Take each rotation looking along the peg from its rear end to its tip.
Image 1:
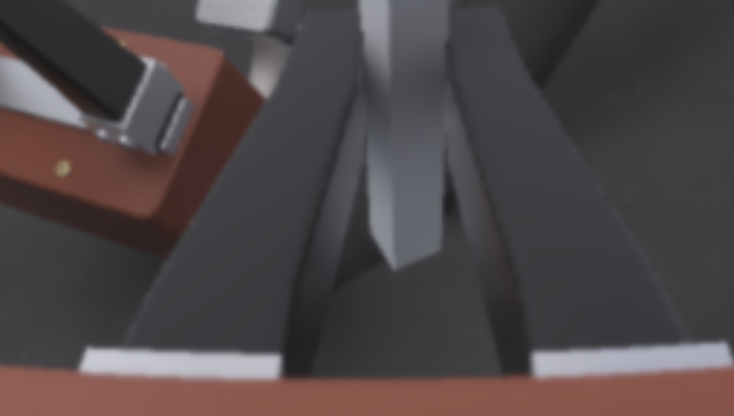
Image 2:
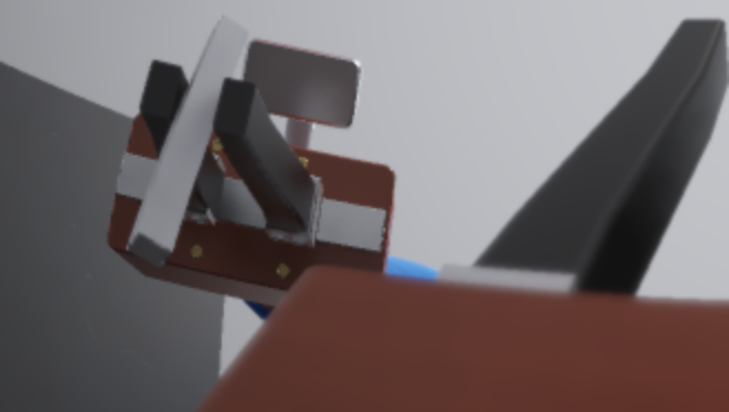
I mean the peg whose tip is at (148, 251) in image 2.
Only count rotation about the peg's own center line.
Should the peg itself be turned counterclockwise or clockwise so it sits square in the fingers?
clockwise

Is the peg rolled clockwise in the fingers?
no
